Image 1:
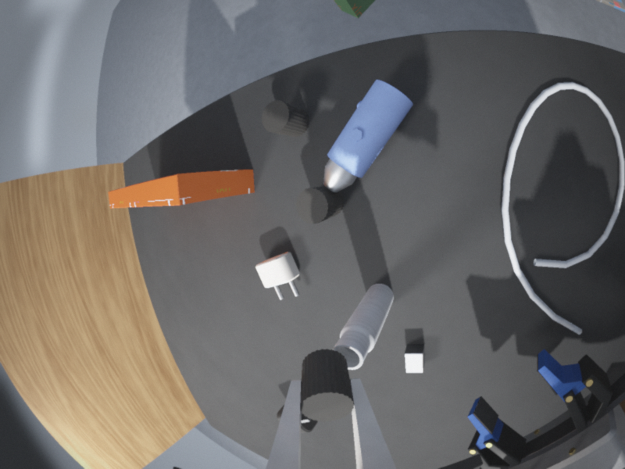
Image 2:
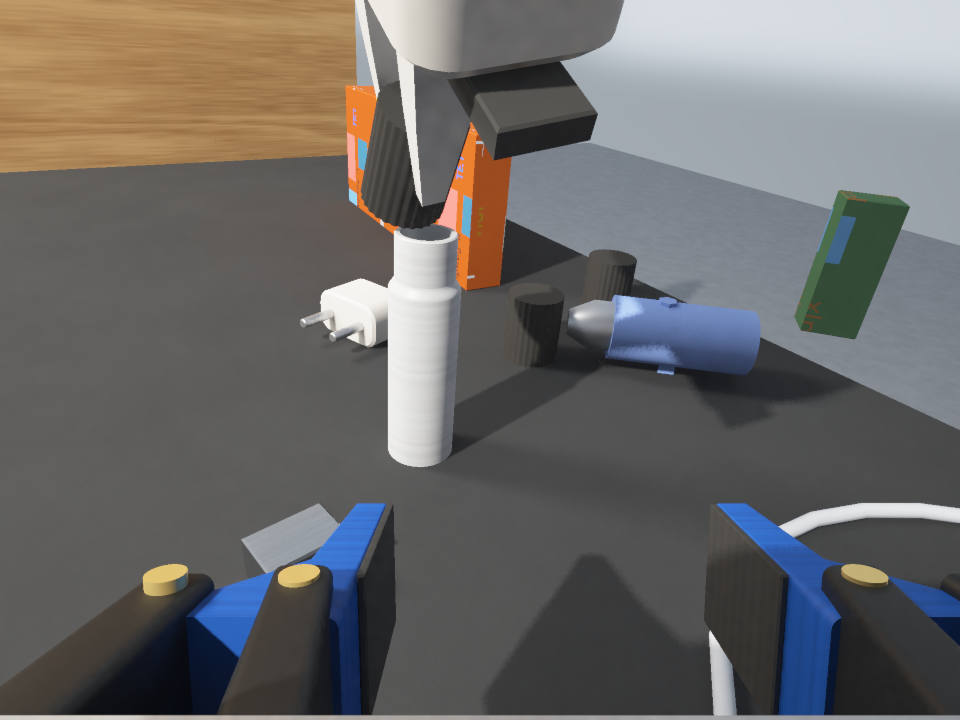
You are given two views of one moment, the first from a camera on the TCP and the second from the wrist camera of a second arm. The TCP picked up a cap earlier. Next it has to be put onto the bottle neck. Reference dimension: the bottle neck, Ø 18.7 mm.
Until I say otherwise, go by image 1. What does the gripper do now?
Swing the cap's tail end 26 degrees left and 11 degrees to the far side, pivoting on its leading end. Shift the cap 8.2 mm right and 6.7 mm to the near side. Then push it straight on.
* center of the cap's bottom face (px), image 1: (324, 365)
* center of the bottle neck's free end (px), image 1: (346, 357)
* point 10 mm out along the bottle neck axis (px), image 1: (339, 369)
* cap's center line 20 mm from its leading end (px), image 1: (326, 392)
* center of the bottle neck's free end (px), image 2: (426, 232)
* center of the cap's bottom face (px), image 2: (402, 199)
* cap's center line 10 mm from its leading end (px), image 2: (409, 172)
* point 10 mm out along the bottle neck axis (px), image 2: (427, 197)
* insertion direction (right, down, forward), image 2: [-0.07, 0.87, 0.49]
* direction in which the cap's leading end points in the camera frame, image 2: [-0.29, 0.55, 0.78]
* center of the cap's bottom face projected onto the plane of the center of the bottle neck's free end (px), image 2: (402, 223)
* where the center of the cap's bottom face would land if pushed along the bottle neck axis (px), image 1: (329, 357)
